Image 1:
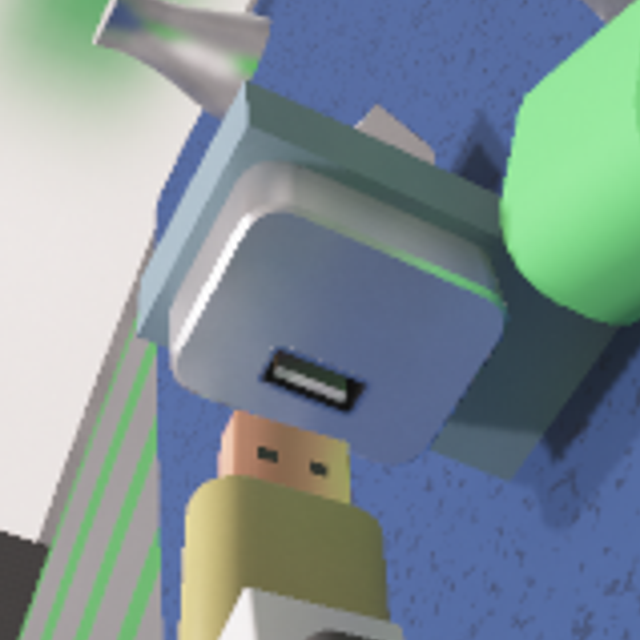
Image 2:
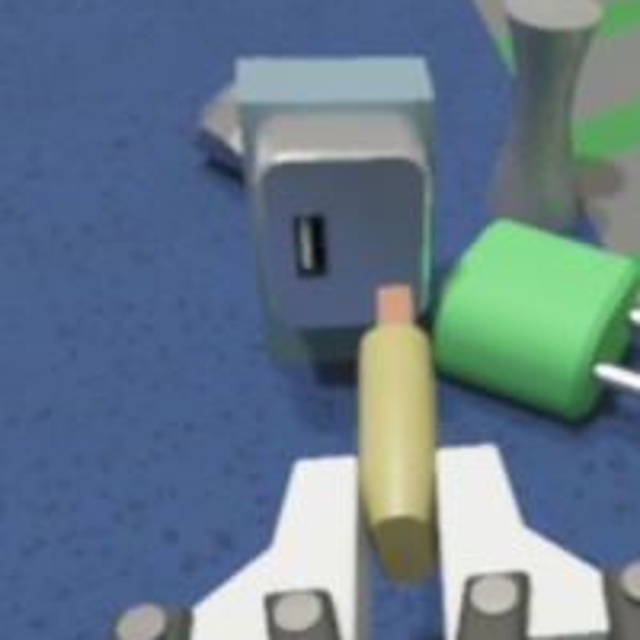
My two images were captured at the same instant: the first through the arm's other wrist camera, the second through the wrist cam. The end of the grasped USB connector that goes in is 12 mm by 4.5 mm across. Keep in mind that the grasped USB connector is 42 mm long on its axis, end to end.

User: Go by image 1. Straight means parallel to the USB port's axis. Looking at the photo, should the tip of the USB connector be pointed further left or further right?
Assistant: It should be pointed further left.
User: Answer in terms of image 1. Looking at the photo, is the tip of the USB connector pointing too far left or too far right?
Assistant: It's pointing too far right.
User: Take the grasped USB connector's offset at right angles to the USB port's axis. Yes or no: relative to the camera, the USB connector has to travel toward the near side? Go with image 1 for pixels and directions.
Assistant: No
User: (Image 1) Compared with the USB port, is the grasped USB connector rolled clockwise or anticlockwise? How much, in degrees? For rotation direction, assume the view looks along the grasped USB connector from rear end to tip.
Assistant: anticlockwise, 6°
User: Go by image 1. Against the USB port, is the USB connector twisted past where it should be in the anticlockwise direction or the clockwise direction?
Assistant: anticlockwise
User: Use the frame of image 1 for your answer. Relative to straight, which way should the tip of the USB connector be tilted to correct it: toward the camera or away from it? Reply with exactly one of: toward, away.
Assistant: away
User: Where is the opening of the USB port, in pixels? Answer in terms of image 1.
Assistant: (314,381)
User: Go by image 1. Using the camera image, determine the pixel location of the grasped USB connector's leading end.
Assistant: (284,441)
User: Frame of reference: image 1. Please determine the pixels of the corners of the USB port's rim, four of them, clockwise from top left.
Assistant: (278,348), (367,384), (349,414), (260,379)
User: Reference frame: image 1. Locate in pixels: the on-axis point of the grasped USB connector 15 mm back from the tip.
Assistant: (285,545)
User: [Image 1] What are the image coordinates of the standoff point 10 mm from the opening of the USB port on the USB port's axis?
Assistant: (319,427)
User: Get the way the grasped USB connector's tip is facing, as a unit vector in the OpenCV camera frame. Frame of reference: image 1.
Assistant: [-0.08, -0.73, 0.68]
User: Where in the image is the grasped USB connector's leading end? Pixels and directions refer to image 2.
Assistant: (398,319)
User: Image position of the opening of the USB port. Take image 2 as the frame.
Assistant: (311,247)
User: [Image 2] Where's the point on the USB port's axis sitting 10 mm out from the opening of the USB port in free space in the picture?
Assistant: (314,282)
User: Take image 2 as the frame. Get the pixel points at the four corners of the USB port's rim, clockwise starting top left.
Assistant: (294,217), (323,215), (327,275), (299,277)
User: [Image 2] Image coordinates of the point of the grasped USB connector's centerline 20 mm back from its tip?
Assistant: (400,417)
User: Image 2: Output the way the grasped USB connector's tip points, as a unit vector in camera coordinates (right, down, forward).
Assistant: [-0.09, -0.72, 0.69]
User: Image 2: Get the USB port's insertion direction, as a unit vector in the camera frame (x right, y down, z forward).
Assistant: [-0.18, -0.72, 0.67]
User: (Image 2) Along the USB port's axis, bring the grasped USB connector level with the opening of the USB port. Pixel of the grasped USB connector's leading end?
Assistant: (376,186)
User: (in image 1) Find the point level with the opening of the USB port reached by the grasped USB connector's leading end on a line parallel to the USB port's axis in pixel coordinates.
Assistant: (271,274)
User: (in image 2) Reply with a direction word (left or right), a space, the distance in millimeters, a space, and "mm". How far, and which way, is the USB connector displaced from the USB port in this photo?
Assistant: right 12 mm
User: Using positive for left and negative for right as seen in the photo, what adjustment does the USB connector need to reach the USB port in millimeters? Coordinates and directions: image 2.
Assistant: +12 mm
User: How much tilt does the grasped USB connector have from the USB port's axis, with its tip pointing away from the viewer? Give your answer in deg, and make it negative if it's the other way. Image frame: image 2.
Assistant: 0
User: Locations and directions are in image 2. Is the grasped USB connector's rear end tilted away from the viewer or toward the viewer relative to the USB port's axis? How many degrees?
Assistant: 0°
